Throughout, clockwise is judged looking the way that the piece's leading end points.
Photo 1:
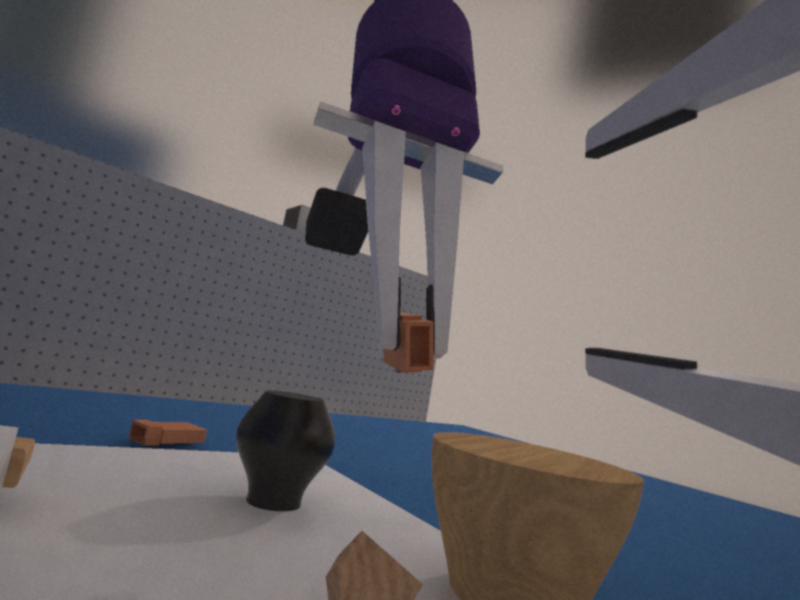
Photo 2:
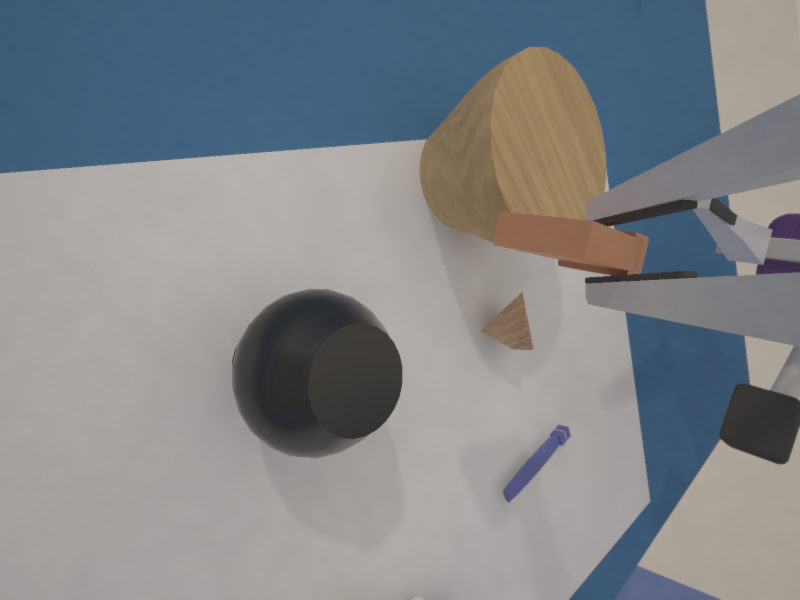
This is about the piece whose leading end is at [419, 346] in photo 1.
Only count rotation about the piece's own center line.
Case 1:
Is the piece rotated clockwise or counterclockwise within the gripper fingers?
Clockwise
